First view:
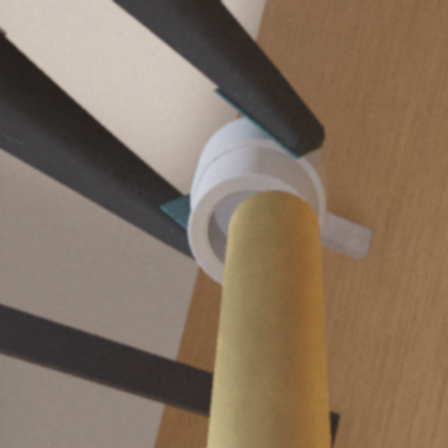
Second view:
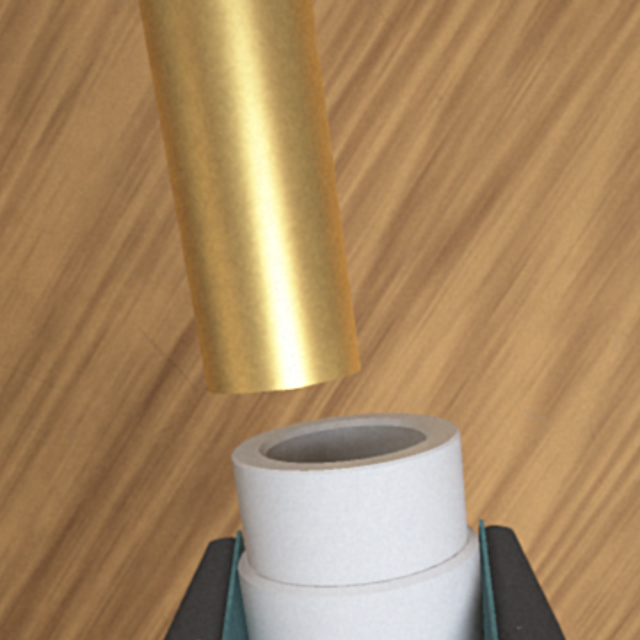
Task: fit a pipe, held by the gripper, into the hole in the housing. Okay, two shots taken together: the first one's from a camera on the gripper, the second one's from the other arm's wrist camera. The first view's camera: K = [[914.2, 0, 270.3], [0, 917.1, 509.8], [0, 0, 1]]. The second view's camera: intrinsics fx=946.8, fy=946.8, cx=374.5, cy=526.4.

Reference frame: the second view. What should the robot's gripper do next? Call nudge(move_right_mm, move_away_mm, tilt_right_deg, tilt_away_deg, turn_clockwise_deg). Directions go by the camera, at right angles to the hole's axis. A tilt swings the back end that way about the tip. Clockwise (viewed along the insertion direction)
nudge(7.3, -3.6, 1, -3, 0)

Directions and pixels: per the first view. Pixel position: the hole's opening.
x=252, y=237

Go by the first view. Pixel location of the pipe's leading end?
x=274, y=234

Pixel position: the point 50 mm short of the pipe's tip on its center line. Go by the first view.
x=271, y=360

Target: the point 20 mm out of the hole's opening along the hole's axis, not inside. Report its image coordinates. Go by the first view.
x=245, y=280

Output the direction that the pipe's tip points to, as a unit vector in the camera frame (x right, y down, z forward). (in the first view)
[0.01, -0.70, 0.71]

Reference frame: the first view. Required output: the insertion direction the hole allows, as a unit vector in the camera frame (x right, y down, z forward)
[0.07, -0.70, 0.71]

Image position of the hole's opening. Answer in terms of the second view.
x=345, y=439

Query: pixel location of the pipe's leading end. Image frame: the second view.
x=284, y=379

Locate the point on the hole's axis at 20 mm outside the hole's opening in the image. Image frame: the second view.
x=328, y=290

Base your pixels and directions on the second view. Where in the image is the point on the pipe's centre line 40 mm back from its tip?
x=235, y=64

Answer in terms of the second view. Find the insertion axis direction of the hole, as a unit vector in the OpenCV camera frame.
[0.10, 0.94, 0.32]

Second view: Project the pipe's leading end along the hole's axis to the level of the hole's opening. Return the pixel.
x=292, y=439

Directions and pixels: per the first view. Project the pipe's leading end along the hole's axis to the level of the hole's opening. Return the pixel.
x=276, y=216
